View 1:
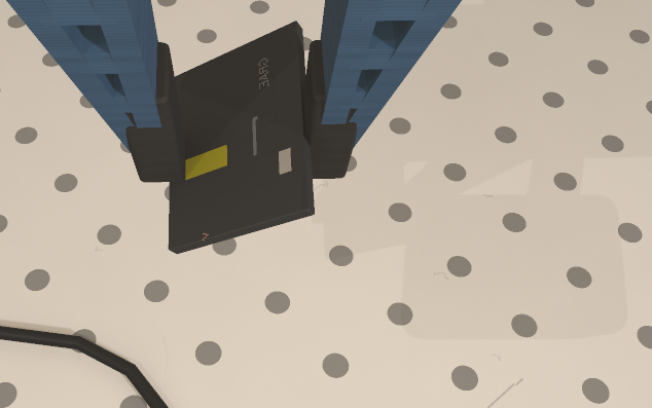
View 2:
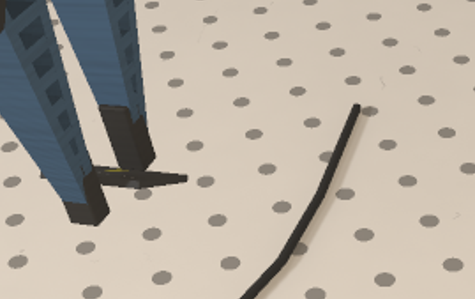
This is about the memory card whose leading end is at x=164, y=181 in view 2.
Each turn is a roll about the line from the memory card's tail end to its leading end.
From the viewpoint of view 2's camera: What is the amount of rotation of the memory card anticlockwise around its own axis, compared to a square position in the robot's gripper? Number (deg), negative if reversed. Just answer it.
-32

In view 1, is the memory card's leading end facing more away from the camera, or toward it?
away

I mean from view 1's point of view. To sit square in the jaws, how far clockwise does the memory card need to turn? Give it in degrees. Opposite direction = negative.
+32

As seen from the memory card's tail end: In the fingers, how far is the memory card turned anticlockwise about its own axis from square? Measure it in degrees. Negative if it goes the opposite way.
+32

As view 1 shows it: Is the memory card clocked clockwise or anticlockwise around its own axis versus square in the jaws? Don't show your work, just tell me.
anticlockwise
